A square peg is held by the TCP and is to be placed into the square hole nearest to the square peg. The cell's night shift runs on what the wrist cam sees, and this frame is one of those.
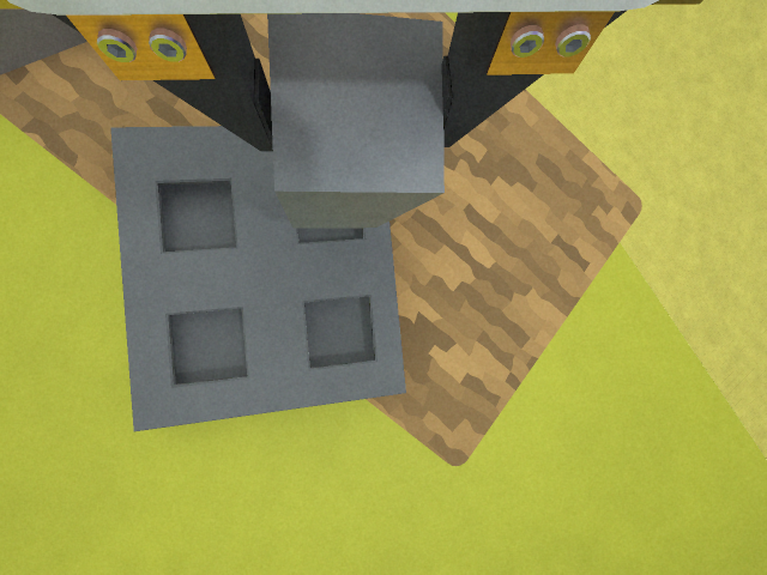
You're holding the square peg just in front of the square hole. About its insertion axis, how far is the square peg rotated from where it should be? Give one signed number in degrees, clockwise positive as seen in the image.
+3°
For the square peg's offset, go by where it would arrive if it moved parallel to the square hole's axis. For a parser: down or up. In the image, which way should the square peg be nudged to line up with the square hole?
up
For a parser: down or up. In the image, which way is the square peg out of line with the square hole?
down
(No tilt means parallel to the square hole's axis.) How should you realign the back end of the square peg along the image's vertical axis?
Tilt it up
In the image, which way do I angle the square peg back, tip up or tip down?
Tip down
